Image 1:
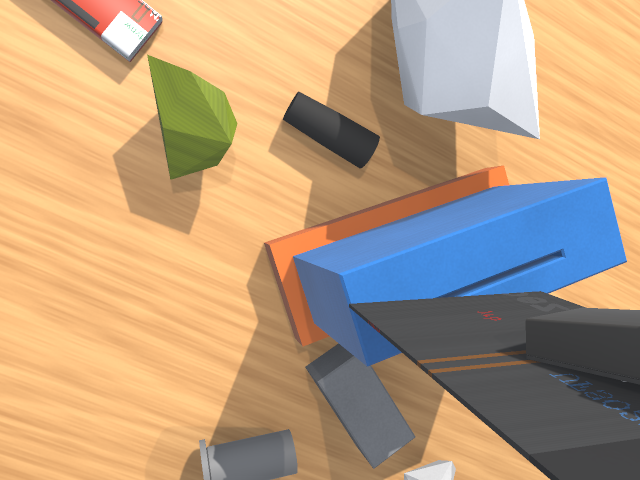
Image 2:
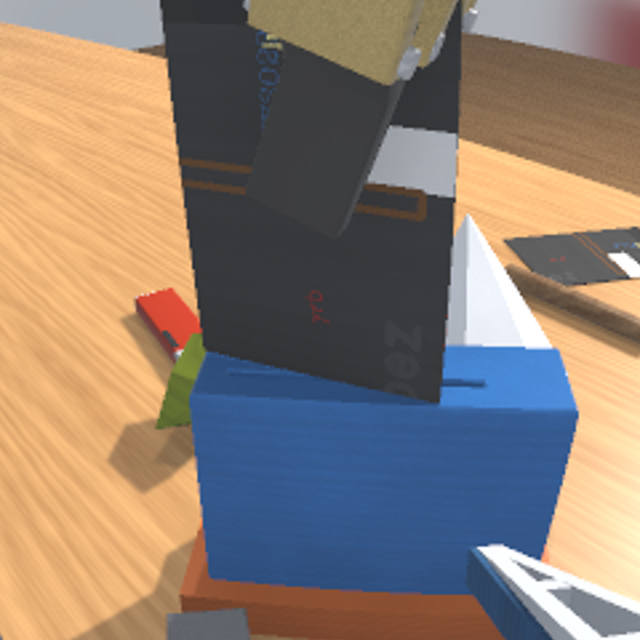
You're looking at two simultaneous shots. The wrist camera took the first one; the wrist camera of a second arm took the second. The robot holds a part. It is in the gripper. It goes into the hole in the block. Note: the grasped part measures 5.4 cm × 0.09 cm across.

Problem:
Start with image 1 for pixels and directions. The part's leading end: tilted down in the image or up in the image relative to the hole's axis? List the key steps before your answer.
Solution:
Leading end at (448, 298)
50 mm back along its center line: (581, 366)
If it were straight, that would be at (582, 341)
The difference has a component of 25.0 px down in the image
At about 5.77 px/mm, that's 25.0 / 5.77 = 4.3 mm
Its rear end leans asin(4.3 / 50) = 5° that way, so its leading end points up in the image
So: up
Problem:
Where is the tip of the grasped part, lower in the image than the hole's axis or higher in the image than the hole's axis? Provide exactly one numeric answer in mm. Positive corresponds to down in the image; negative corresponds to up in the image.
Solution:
4.7
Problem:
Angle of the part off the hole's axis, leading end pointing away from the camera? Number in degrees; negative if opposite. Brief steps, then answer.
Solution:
Leading end at (448, 298)
50 mm back along its center line: (581, 366)
If it were straight, that would be at (582, 341)
The difference has a component of 7.4 px away from the camera
At about 4.88 px/mm, that's 7.4 / 4.88 = 1.5 mm
Its rear end leans asin(1.5 / 50) = 2° that way, so its leading end points toward the camera
So: -2
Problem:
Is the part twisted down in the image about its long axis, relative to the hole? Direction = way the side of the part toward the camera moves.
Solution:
no
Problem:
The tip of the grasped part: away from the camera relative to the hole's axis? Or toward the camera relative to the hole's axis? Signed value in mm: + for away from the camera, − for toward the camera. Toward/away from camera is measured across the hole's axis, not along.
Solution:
-6.8
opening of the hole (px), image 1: (476, 287)
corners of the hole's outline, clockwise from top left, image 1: (382, 320), (560, 251), (562, 257), (384, 326)
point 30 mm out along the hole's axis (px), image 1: (548, 305)
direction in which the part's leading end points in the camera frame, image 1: [-0.24, -0.14, 0.96]
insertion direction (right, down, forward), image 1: [-0.24, -0.05, 0.97]
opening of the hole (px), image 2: (355, 378)
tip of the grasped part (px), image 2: (316, 376)
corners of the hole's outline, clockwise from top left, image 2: (231, 369), (480, 381), (480, 386), (230, 374)
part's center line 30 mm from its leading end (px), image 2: (311, 255)
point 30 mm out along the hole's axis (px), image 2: (359, 251)
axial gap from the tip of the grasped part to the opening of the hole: 0.2 mm
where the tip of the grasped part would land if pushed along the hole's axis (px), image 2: (316, 377)
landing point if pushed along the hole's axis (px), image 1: (448, 298)
